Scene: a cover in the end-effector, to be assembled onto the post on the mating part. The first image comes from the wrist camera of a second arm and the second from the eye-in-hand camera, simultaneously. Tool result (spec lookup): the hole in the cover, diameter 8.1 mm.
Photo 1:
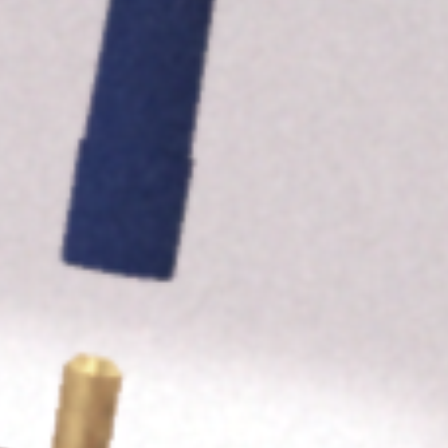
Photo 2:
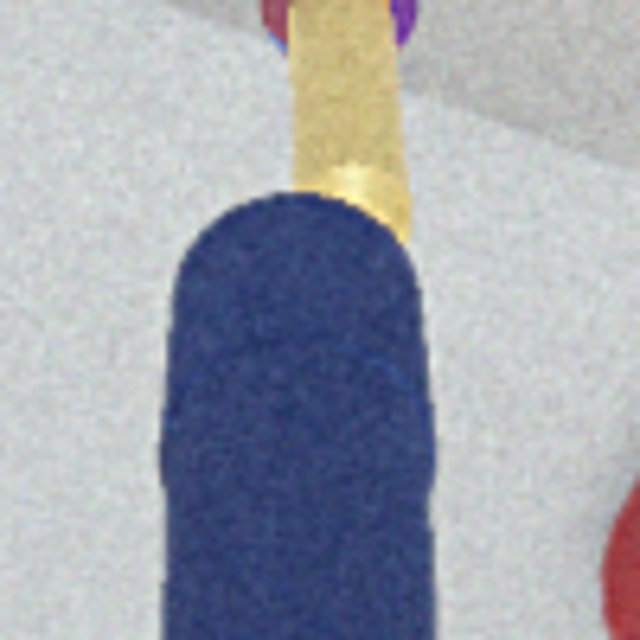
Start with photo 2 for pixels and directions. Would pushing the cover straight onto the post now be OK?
Not yet. Shift the cover 3.4 mm right and 1.7 mm farther from the camera. Then slide it straight on.
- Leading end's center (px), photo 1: [116, 271]
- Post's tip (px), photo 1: [95, 357]
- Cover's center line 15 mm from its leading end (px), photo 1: [137, 145]
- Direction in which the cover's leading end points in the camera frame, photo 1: [-0.16, 0.96, 0.23]
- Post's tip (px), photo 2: [353, 233]
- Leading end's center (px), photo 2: [296, 303]
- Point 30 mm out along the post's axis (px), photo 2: [372, 555]
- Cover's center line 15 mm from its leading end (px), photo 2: [298, 465]
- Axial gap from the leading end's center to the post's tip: 10.2 mm
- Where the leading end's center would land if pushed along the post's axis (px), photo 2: [295, 210]
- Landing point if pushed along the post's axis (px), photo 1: [102, 354]
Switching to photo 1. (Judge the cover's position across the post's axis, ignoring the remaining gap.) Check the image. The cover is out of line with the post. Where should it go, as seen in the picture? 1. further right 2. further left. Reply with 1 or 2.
2
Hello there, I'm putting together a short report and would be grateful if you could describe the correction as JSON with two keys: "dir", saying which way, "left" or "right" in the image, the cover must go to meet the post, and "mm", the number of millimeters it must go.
{"dir": "left", "mm": 0.8}
